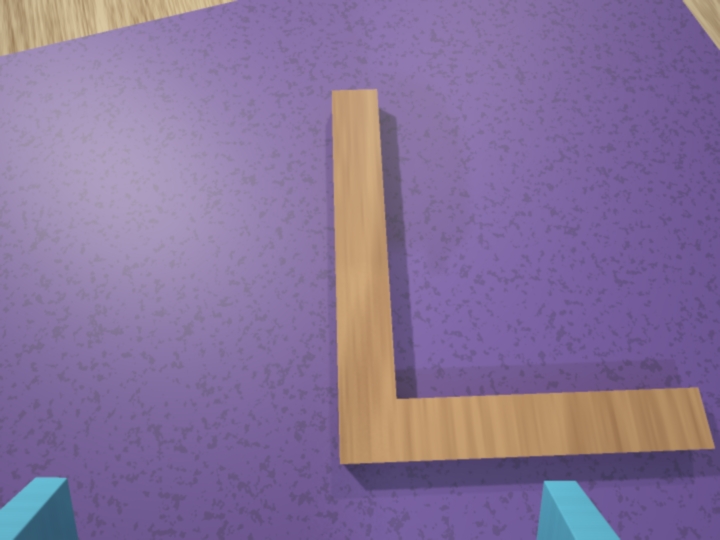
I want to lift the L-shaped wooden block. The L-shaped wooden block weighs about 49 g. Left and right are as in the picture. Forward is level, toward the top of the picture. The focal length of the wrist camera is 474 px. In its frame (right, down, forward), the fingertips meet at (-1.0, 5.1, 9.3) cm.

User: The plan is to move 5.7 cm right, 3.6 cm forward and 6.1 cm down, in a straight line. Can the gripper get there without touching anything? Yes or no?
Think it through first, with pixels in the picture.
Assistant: Path of the gripper's tip: (307, 527) to (494, 378)
Height above the table: 9.5 cm to 3.4 cm
Nothing is in the way.
Answer: Yes
